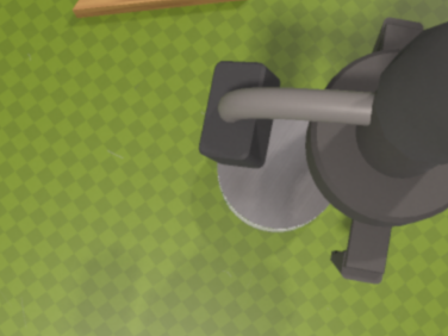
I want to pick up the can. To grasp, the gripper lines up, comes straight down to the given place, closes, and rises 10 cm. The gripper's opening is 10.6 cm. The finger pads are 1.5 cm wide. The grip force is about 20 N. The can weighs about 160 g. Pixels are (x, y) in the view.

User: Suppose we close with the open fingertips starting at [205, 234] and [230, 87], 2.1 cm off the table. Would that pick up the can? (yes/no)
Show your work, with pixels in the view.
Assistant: Way in: clear.
The fingers overlap it by 1.4 cm from their tips.
They meet a corner or a slope.
That's too steep for friction to hold.
Answer: no
